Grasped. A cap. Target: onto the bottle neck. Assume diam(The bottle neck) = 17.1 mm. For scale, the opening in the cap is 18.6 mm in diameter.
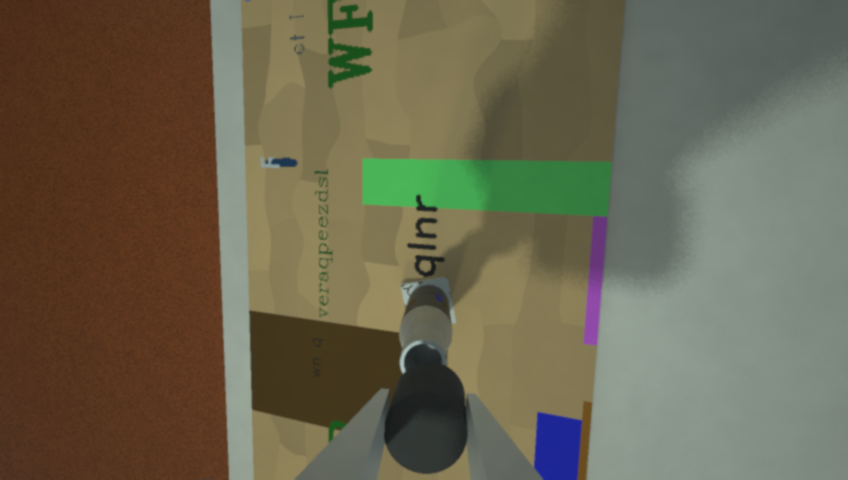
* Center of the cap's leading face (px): [430, 395]
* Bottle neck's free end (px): [423, 362]
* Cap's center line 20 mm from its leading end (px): [426, 425]
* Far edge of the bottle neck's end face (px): [421, 386]
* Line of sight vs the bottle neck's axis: 19 deg
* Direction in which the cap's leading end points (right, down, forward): [0.06, -0.06, 1.00]
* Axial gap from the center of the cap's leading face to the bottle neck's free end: 24.2 mm
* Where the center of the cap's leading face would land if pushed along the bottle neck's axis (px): [430, 368]

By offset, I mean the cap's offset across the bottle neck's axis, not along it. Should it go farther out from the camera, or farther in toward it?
Farther in toward the camera, 1.9 mm.

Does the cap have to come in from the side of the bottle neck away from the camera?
Yes

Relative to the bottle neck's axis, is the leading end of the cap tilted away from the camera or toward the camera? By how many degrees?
0 deg

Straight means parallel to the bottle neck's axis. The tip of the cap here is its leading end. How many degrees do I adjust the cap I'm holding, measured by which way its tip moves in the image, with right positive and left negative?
-2°
